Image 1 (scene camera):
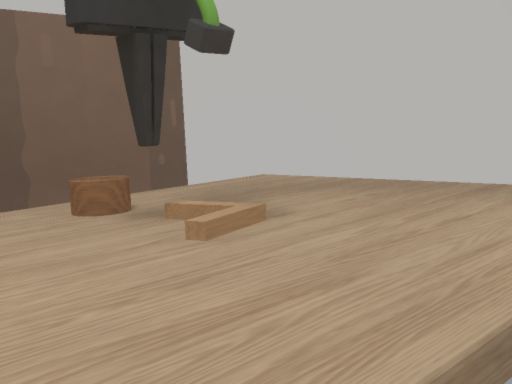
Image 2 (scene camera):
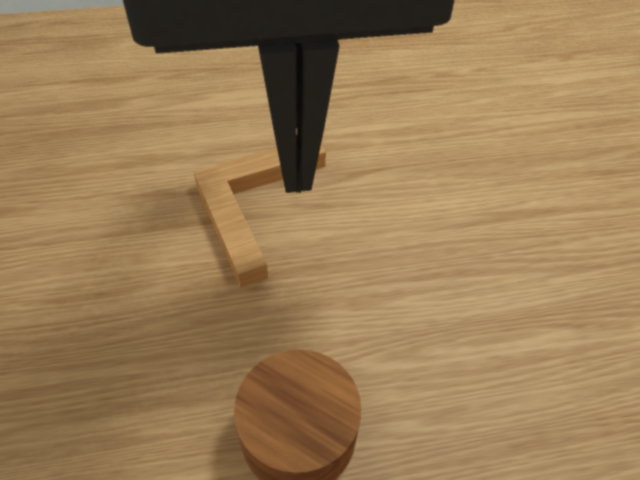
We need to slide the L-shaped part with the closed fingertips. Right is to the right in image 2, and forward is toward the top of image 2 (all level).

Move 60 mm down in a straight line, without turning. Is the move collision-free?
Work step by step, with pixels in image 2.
Path of the gripper's tip: [297, 185] to [298, 245]
Height above the table: 77 mm to 17 mm
Nothing is in the way.
Answer: Yes
